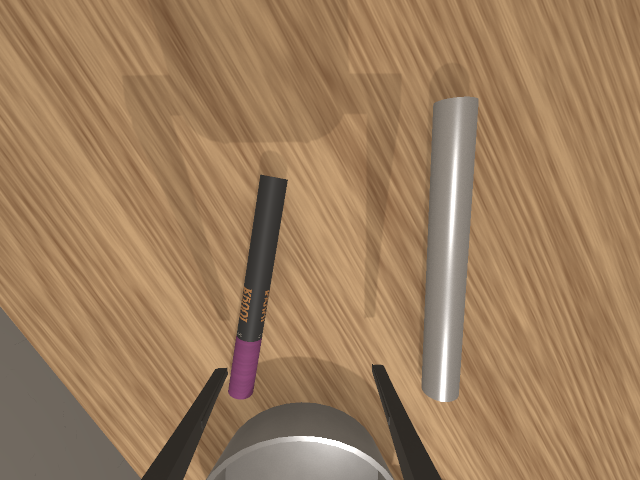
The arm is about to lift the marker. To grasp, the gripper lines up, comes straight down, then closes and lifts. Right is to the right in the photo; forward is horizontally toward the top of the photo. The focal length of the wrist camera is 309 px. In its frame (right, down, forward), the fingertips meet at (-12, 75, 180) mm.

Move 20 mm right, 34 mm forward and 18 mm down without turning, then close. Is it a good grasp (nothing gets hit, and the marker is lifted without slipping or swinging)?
No

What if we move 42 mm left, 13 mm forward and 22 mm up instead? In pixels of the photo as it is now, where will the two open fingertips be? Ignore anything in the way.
(129, 373) and (297, 369)

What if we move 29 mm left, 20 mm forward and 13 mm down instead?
(183, 328) and (321, 325)
